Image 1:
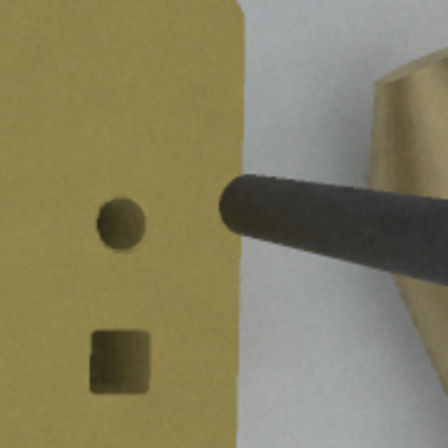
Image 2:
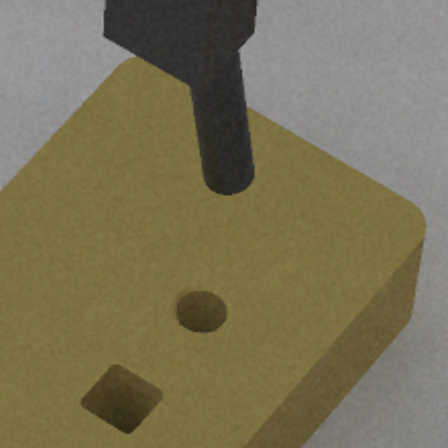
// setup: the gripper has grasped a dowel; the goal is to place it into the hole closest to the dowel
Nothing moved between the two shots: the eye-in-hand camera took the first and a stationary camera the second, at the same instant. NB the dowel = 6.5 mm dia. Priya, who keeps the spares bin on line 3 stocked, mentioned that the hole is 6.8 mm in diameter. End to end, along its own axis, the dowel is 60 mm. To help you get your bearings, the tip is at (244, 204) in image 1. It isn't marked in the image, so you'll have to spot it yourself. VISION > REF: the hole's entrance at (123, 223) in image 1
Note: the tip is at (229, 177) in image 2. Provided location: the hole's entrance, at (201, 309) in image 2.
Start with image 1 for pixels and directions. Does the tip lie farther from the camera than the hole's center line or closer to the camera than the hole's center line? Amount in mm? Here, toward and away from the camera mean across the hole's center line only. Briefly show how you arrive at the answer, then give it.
Image 1: tip at (244, 204), hole at (123, 223)
Image 2: tip at (229, 177), hole at (201, 309)
Let g be the gap along the axis, d the offset away from image 1's camera, and s the offset downward in image 1
s ≈ -1.0 mm
In image 1 it looks 12.9 mm out along the axis: 0.39 g + 0.92 d + 0.01 s = 12.9
In image 2 it looks 16.8 mm out along the axis: 0.58 g - 0.34 d - 0.74 s = 16.8
Solving: g = 28.8 mm, d = 1.8 mm
Answer: farther, 1.8 mm

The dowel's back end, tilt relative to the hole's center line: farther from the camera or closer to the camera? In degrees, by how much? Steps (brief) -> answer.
If it were straight, the dowel would be seen about 29° from end-on
It's seen about 25° from end-on
Its back end leans 29 - 25 = 4° closer to the camera, so its tip points farther from the camera
Answer: closer, 4°

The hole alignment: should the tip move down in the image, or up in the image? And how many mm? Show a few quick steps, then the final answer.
Tip at (244, 204), hole at (123, 223)
Gap along the axis ≈ 28.5 mm
Pushed straight in, it lands at (135, 215)
Its miss has a component of 7.6 px up in the image
Scale that way ≈ 7.78 px/mm
Offset = 7.6 / 7.78 = 1.0 mm
Answer: down, 1.0 mm

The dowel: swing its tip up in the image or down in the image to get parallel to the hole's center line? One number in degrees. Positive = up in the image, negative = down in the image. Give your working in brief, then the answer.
Tip at (244, 204)
30 mm back along its center line: (399, 233)
If it were straight, that would be at (426, 186)
The difference has a component of 44.0 px down in the image
At about 12.23 px/mm, that's 44.0 / 12.23 = 3.6 mm
Its back end leans asin(3.6 / 30) = 7° that way, so its tip points up in the image
Answer: -7

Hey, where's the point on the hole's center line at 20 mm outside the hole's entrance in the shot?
(193, 218)

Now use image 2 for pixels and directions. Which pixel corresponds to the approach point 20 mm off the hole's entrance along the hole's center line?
(209, 217)

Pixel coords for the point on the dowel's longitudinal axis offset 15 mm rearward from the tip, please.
(219, 108)

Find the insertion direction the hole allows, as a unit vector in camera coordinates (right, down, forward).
[-0.01, 0.52, 0.85]

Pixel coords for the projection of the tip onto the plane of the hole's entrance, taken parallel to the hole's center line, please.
(217, 309)

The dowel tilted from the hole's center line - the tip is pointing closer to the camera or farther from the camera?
farther

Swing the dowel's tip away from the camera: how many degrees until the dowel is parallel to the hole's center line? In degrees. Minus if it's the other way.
-4

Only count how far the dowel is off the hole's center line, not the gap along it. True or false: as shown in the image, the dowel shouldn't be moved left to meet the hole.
False

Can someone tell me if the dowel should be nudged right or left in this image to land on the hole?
It should be nudged left.
